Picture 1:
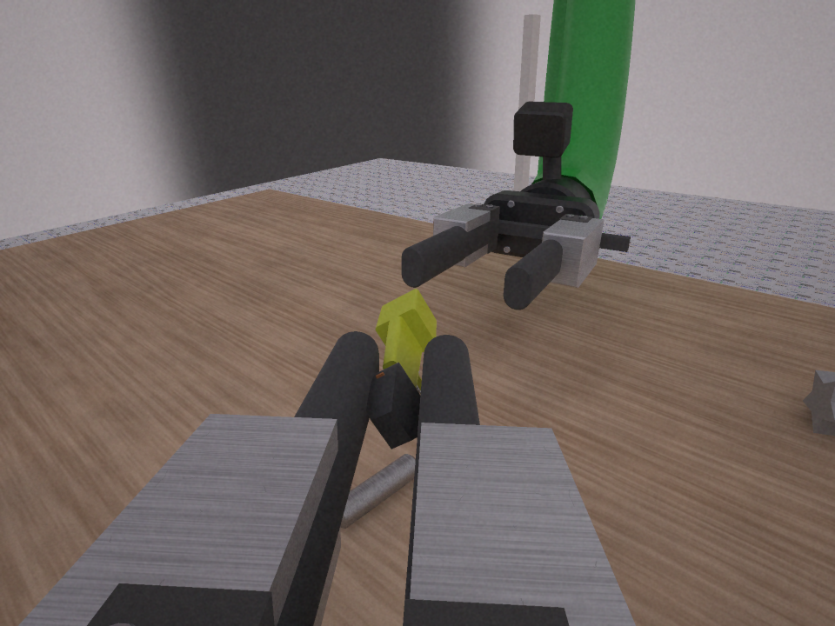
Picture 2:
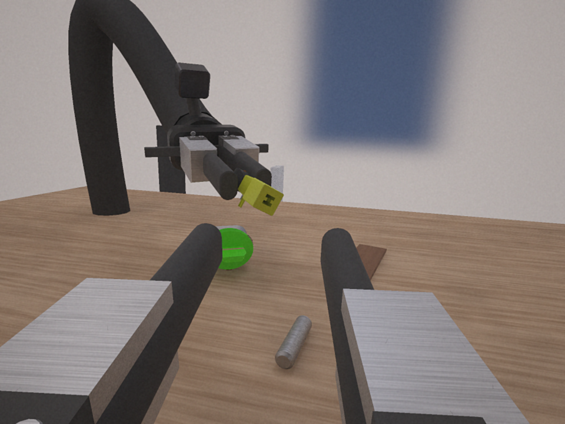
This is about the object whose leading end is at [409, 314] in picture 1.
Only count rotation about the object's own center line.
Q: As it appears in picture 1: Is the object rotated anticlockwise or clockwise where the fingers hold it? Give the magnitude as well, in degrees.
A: anticlockwise, 30.7°
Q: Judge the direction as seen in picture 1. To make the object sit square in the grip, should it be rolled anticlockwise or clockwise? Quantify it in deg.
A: clockwise, 30.7°
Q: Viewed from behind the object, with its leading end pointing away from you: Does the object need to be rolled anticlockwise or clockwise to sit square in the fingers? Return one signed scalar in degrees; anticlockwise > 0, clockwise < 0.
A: -30.7
